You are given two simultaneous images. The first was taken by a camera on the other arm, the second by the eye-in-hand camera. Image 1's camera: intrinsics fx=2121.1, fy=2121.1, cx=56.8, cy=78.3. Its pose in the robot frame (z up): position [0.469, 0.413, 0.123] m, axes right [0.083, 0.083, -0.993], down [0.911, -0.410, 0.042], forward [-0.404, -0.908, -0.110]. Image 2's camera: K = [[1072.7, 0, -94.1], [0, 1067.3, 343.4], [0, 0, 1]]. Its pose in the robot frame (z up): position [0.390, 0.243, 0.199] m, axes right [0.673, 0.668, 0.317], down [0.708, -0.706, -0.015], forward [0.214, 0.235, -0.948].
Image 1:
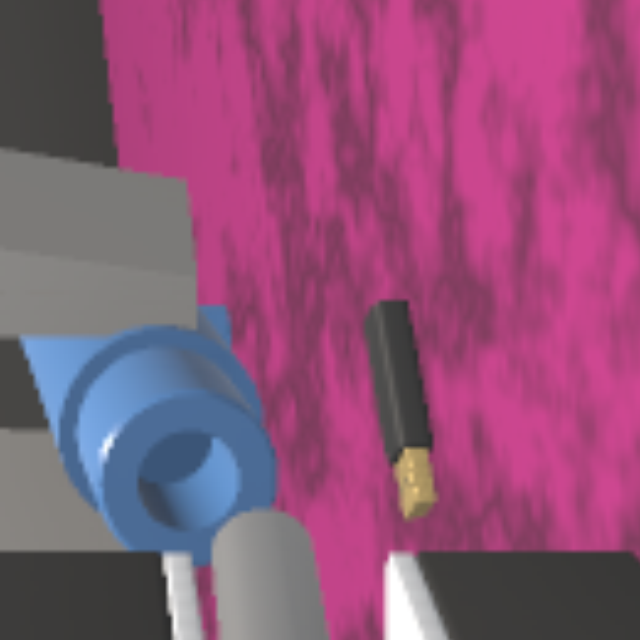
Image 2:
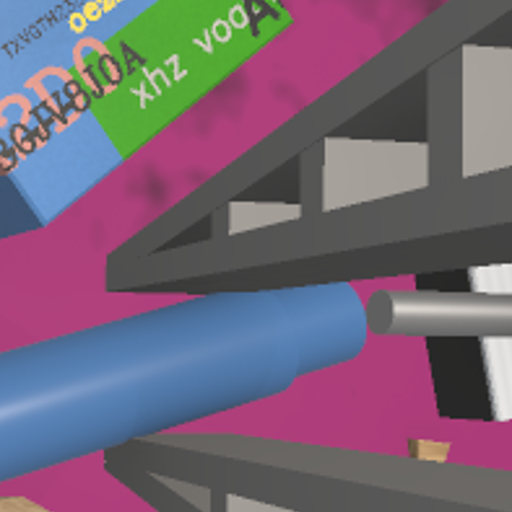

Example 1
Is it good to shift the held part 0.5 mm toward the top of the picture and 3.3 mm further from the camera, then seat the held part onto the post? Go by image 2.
Not yet. Swing the held part's rear end 15° toward the top of the picture and 7° further from the camera, pivoting on its leading end. Then make that move, and guide it straight on.
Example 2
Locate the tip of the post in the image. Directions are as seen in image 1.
(262, 552)
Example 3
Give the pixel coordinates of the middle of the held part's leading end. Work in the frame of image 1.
(188, 480)
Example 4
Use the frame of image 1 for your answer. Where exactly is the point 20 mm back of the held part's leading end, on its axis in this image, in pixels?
(138, 385)
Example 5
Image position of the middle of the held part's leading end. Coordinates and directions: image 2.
(335, 316)
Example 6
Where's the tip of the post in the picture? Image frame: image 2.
(379, 312)
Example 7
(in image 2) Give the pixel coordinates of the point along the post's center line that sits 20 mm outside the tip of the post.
(213, 308)
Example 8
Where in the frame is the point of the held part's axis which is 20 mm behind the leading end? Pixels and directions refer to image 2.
(176, 363)
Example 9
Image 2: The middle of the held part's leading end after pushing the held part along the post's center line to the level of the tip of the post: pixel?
(398, 317)
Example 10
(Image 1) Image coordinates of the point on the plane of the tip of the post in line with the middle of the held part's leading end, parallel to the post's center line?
(195, 564)
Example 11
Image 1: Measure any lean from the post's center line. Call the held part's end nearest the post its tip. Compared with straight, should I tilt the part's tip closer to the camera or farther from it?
Farther from the camera.
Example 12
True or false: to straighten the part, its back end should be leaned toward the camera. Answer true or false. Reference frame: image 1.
true
